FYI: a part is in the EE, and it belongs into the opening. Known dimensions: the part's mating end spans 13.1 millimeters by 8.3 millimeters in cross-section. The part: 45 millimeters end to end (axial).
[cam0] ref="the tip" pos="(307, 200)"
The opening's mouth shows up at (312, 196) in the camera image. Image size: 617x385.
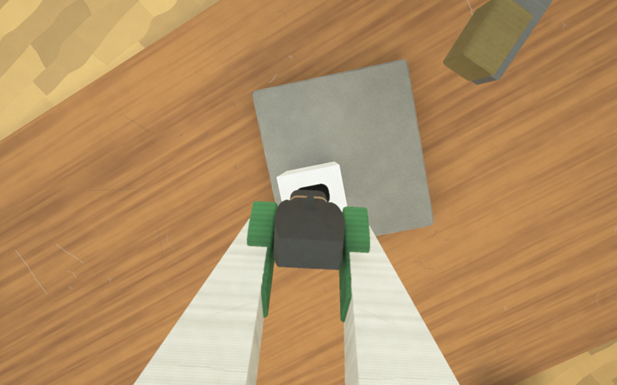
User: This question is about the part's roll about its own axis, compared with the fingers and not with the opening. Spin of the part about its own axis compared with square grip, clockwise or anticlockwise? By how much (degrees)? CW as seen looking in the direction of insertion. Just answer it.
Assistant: 0°
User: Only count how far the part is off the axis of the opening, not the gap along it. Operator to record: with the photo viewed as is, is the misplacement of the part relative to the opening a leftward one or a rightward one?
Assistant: Leftward
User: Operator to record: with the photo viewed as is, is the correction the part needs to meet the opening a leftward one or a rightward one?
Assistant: Rightward
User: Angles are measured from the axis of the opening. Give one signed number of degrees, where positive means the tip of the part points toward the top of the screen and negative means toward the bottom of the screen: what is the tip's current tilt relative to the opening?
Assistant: 9
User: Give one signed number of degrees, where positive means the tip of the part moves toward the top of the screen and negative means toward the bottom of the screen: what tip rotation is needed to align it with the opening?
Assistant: -9
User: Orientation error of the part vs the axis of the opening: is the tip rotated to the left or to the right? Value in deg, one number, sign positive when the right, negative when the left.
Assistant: -2
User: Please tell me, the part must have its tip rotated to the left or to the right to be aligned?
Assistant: To the right.
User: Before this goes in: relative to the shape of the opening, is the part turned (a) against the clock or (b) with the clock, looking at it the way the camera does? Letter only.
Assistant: b
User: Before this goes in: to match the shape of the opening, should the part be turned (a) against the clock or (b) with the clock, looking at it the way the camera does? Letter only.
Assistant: a
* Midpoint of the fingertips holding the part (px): (309, 219)
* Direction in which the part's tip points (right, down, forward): [-0.01, -0.27, 0.96]
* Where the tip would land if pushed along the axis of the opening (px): (308, 196)
